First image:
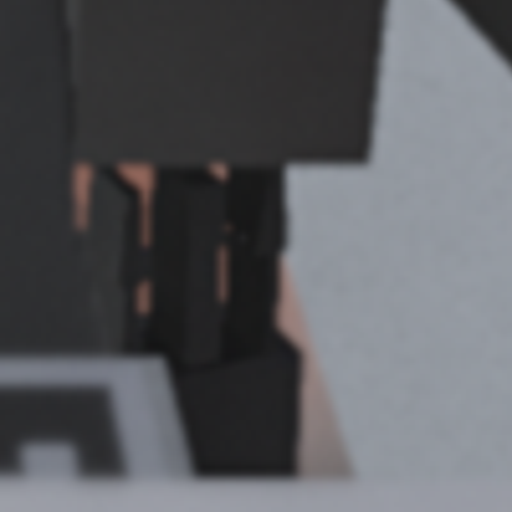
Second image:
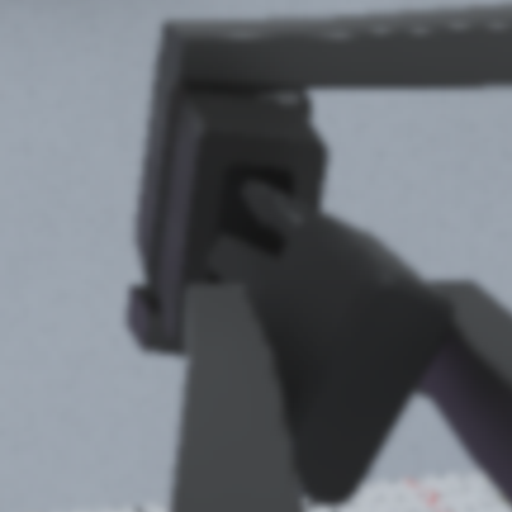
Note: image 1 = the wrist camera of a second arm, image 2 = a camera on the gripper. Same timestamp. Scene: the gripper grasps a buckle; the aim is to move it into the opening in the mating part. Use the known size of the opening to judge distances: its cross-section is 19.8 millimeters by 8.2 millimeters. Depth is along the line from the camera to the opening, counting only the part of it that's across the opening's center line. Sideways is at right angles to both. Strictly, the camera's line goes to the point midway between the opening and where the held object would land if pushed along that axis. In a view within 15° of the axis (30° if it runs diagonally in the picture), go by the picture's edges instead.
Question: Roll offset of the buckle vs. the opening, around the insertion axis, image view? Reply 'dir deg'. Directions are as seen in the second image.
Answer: cw 22

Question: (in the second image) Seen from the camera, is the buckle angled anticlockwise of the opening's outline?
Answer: No

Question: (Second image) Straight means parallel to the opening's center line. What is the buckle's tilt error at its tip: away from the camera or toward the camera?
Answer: The tip is off by 5° toward the camera.

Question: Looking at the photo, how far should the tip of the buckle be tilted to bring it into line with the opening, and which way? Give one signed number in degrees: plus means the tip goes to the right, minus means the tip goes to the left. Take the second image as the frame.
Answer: 9°

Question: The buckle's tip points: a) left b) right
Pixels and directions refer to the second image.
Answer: a

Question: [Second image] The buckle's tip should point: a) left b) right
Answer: b

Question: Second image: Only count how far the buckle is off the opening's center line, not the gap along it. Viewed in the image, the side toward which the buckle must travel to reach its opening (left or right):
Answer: Right

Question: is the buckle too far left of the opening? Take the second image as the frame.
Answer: yes

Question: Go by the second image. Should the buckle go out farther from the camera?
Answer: Yes

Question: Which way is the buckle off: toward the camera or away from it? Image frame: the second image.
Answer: Toward the camera, 2 mm.

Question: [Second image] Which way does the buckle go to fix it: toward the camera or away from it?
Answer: Away from the camera, 2 mm.

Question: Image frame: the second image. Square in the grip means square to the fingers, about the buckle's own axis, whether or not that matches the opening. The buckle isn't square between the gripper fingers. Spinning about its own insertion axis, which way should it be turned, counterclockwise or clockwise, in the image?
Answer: counterclockwise

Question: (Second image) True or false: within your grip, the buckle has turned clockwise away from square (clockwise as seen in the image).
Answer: True
